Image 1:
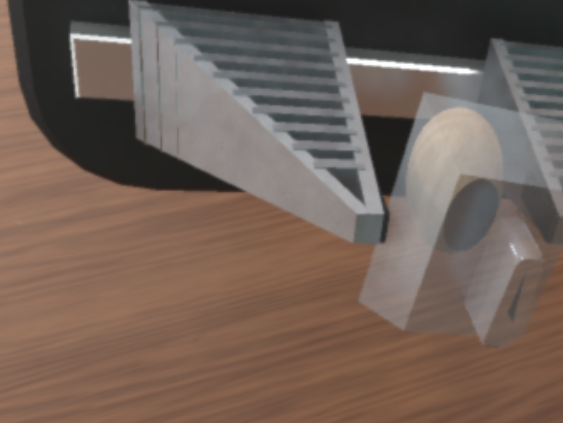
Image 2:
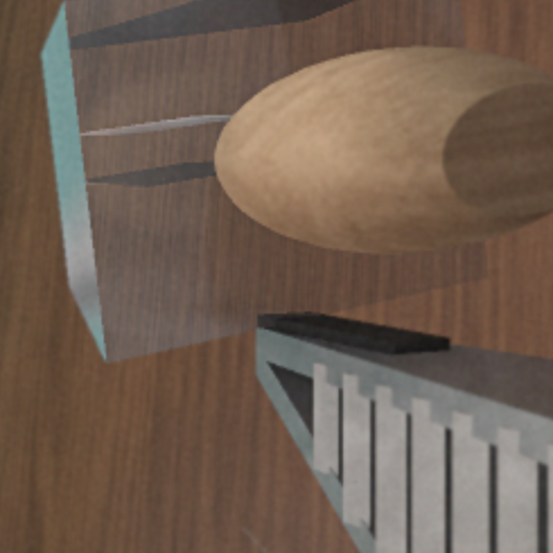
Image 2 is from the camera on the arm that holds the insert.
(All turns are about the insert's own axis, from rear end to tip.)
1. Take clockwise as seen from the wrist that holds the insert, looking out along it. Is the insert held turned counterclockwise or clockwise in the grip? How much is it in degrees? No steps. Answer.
counterclockwise, 8 degrees
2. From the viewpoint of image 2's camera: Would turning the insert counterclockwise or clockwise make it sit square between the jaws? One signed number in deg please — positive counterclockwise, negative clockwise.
-8
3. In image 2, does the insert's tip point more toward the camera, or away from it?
away
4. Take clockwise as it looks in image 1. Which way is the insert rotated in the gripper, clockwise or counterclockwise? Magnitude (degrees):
clockwise, 8 degrees
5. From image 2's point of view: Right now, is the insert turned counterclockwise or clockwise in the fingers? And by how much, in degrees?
counterclockwise, 8 degrees
